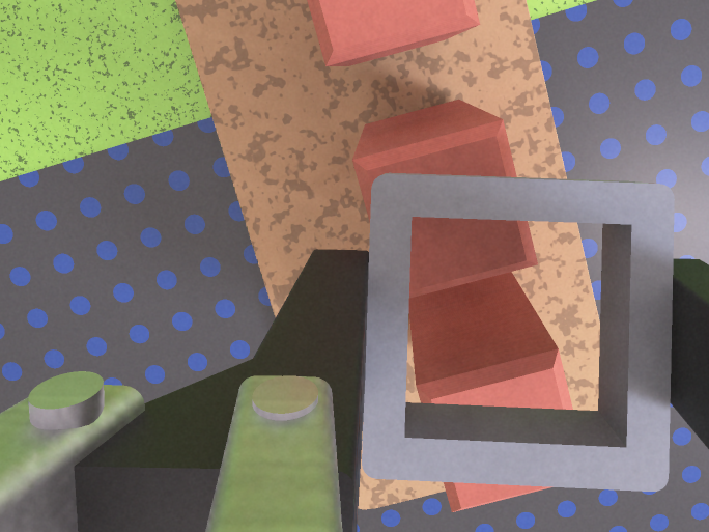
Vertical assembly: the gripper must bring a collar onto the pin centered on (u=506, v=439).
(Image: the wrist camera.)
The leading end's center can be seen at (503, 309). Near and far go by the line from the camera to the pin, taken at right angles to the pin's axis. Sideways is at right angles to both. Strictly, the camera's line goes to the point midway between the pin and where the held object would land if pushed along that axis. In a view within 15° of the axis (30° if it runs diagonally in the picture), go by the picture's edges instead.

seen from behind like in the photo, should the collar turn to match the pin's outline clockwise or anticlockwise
anticlockwise
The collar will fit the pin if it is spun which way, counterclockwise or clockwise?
counterclockwise
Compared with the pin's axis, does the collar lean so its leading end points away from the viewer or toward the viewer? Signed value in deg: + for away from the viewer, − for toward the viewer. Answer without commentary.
10
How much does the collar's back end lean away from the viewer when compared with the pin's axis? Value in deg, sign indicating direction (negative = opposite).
-10
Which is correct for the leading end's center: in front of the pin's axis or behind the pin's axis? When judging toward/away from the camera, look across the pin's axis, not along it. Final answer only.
In front
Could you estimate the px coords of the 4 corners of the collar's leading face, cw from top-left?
(376, 172), (640, 181), (634, 449), (366, 437)
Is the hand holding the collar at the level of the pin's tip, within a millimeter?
No
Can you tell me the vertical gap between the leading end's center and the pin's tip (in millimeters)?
10.6
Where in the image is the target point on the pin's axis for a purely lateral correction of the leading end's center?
(520, 484)
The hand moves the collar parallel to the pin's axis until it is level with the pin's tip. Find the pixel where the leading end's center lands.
(490, 282)
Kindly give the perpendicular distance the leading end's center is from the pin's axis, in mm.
28.4
